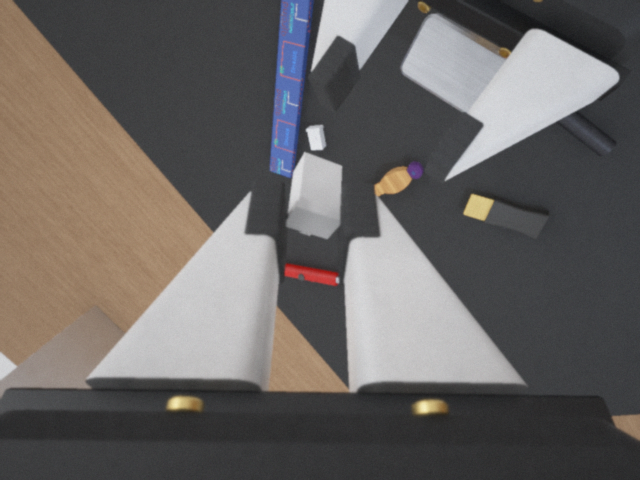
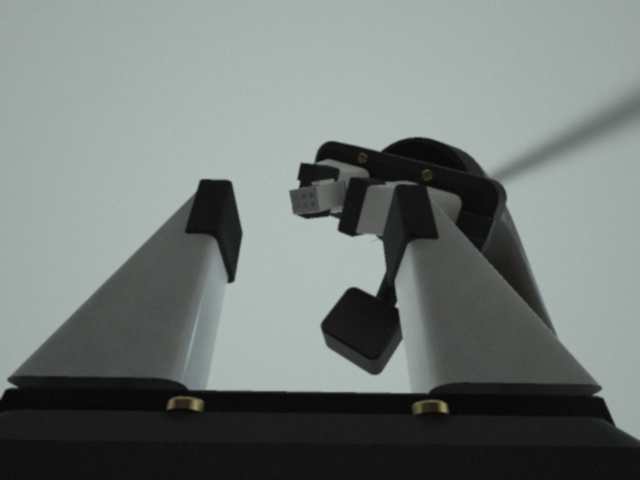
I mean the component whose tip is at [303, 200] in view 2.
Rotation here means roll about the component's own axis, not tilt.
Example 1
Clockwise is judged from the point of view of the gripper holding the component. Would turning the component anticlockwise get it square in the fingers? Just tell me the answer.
Yes
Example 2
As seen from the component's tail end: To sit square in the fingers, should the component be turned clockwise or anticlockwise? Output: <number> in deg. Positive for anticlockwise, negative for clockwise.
23
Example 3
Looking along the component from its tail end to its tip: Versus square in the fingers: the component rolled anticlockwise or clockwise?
Clockwise
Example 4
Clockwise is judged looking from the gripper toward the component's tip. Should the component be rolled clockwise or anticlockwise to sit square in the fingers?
Anticlockwise
